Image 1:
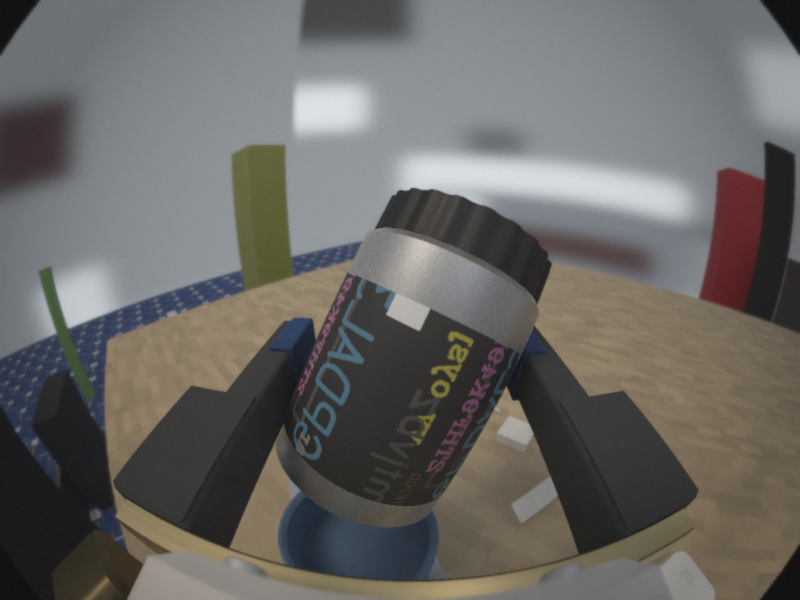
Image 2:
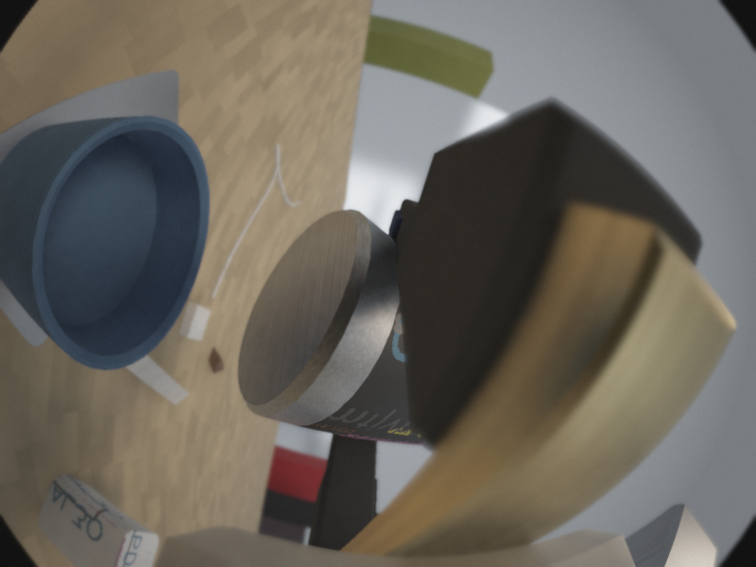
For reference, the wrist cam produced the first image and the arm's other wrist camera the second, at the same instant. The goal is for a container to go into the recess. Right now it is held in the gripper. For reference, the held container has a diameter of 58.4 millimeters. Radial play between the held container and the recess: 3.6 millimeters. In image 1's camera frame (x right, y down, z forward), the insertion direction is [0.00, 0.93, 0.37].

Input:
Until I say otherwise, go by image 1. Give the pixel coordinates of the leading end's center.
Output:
(355, 468)

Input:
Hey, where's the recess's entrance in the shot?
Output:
(356, 531)

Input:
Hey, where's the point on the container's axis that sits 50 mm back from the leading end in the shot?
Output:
(420, 342)

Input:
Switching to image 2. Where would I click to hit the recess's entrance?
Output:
(141, 248)

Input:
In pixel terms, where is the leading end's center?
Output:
(283, 300)

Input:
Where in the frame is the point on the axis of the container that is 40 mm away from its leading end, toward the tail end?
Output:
(388, 353)

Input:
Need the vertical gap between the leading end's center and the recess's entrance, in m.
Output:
0.0452 m

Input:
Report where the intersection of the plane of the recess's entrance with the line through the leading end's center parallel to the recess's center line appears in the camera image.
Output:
(154, 256)

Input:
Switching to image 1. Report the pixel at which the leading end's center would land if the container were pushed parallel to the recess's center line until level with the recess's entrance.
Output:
(366, 521)

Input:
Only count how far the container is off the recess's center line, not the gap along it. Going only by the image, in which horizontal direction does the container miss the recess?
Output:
Rightward

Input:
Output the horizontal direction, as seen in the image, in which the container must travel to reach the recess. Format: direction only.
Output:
left

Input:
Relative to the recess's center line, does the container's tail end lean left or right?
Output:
Right

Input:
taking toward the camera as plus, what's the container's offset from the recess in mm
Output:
-4.1 mm

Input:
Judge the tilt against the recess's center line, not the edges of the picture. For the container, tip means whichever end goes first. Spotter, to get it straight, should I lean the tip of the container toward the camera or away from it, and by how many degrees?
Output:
Away from the camera, 14°

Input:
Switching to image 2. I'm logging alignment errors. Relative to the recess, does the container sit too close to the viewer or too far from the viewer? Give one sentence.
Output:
It sits too far from the viewer.

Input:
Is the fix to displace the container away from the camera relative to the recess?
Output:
No
